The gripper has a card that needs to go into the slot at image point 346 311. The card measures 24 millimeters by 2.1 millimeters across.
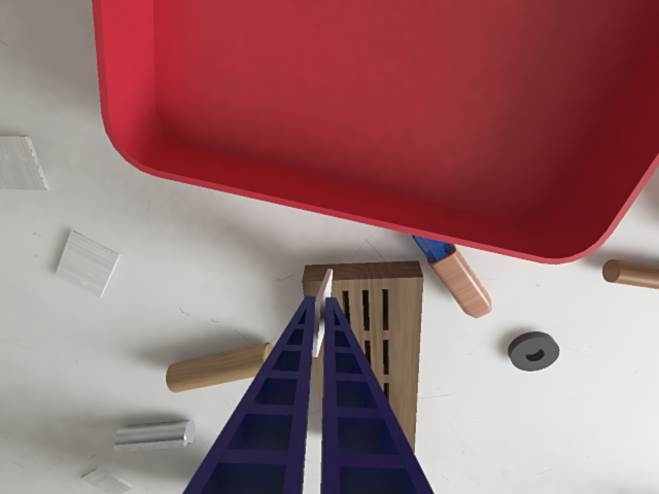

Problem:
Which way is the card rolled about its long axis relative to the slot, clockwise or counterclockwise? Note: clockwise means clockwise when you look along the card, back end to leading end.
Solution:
clockwise
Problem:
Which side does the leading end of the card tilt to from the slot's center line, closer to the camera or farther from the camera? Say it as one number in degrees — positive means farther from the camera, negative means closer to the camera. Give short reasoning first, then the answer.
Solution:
If it were straight, the card would be seen about 37° from end-on
It's seen about 27° from end-on
Its back end leans 37 - 27 = 10° closer to the camera, so its leading end points farther from the camera
Final answer: 10
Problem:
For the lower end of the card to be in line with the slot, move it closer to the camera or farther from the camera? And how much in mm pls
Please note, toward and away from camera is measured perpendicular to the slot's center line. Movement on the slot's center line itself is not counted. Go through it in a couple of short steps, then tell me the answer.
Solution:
Leading end at (328, 292), slot at (346, 311)
Gap along the axis ≈ 3.3 mm
Pushed straight in, it lands at (328, 288)
Its miss has a component of 21.8 px closer to the camera
Scale that way ≈ 1.69 px/mm
Offset = 21.8 / 1.69 = 12.9 mm
Final answer: farther, 12.9 mm
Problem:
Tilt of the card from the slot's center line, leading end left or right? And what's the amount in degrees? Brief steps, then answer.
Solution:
Leading end at (328, 292)
30 mm back along its center line: (317, 327)
If it were straight, that would be at (323, 340)
The difference has a component of 7.3 px left
At about 2.62 px/mm, that's 7.3 / 2.62 = 2.8 mm
Its back end leans asin(2.8 / 30) = 5° that way, so its leading end points right
Final answer: right, 5°
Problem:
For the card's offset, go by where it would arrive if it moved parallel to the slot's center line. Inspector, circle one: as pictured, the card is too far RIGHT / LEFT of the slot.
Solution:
Left
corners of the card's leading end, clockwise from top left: (328, 268), (332, 268), (328, 316), (324, 315)
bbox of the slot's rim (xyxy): [341, 290, 351, 331]
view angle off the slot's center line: 40°
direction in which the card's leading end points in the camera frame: [0.14, -0.30, 0.94]
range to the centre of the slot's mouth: 17.9 cm
